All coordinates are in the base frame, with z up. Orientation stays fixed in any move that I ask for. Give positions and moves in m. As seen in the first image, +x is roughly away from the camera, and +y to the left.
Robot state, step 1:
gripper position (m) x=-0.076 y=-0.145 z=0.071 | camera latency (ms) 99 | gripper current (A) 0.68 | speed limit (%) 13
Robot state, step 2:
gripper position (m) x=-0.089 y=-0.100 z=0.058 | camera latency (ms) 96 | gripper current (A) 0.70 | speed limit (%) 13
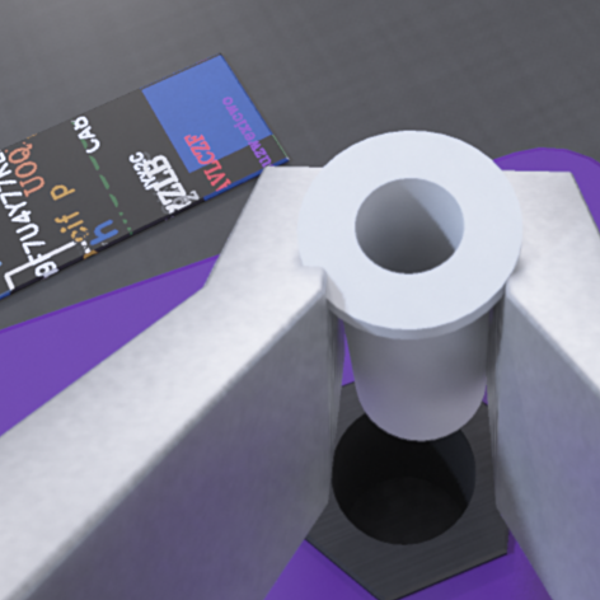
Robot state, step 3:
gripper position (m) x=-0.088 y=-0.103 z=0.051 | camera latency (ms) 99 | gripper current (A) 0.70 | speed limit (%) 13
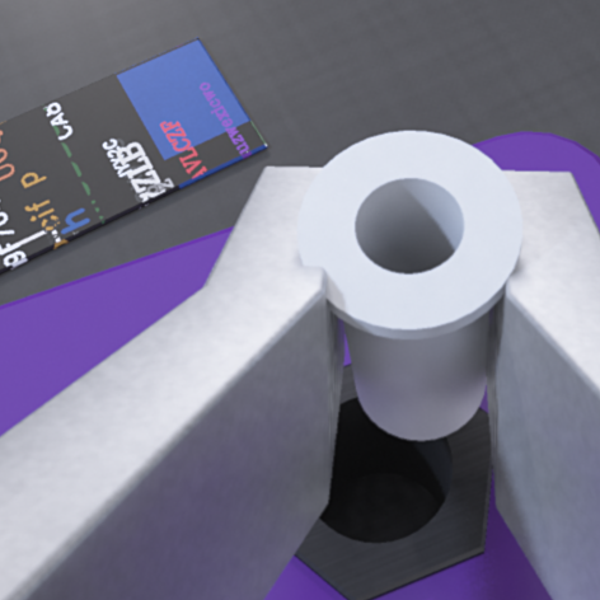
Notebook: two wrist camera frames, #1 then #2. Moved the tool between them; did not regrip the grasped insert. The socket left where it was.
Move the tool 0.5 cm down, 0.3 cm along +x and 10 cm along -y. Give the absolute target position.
x=-0.085 y=-0.203 z=0.046
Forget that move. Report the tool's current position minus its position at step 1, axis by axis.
x=-0.012 y=0.042 z=-0.020
